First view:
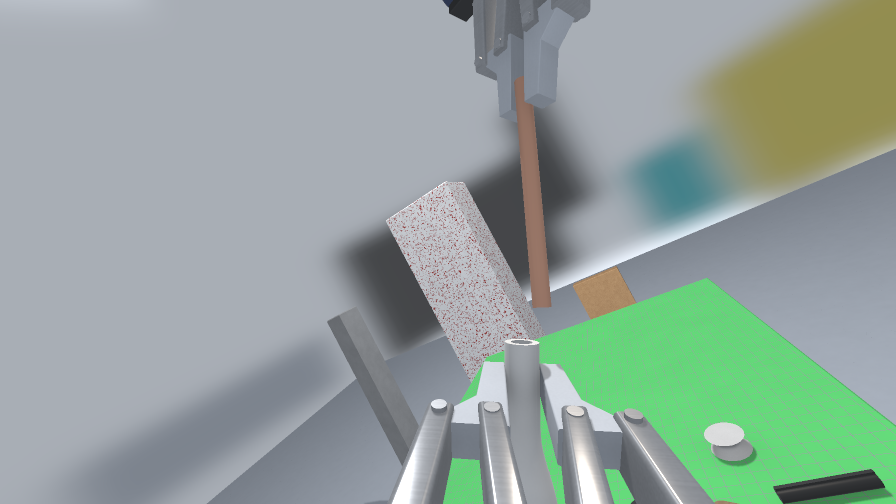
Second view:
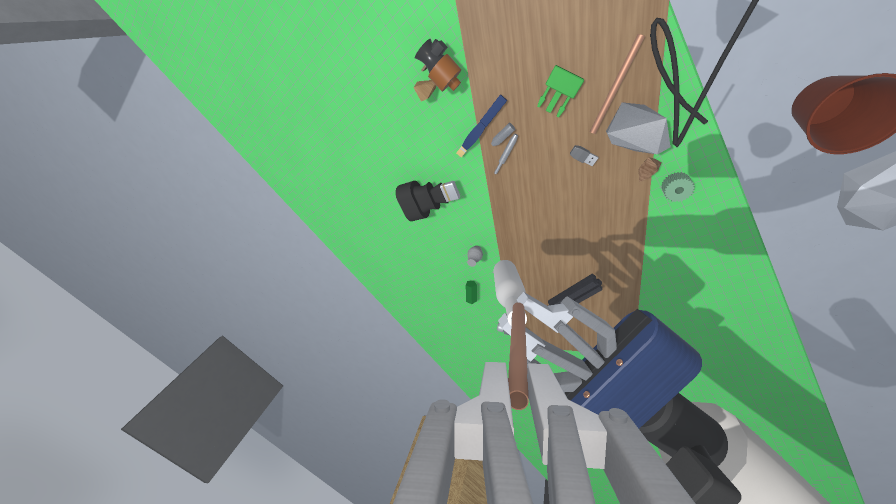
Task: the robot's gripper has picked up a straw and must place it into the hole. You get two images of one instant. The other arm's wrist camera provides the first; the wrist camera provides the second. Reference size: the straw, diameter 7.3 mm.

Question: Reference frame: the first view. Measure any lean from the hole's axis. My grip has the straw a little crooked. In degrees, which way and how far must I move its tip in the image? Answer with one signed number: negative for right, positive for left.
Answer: 4°
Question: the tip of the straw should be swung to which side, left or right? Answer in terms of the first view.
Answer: left
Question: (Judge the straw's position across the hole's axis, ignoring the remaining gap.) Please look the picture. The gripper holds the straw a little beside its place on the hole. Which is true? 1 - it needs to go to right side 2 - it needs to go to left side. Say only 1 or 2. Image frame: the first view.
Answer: 2
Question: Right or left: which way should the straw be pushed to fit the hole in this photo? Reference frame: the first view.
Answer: It should be pushed to the left.
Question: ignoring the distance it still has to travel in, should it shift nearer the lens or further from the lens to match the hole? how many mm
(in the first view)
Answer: nearer the lens, 8.8 mm
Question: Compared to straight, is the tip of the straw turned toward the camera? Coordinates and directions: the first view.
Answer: Yes
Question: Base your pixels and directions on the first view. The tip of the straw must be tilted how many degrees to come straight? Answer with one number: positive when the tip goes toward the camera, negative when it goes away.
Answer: -4°
